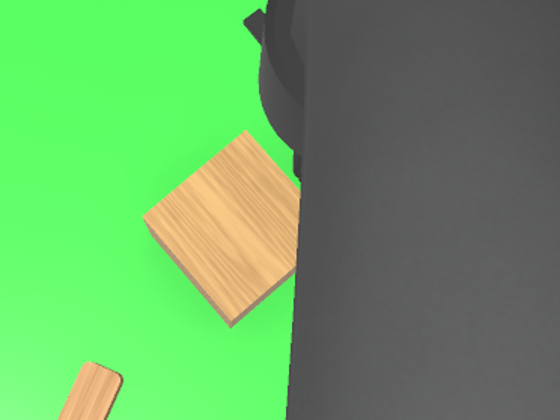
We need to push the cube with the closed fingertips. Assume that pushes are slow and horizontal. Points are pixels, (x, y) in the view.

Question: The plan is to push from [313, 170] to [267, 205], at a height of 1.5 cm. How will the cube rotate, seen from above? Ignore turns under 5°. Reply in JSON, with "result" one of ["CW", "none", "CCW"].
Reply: {"result": "none"}
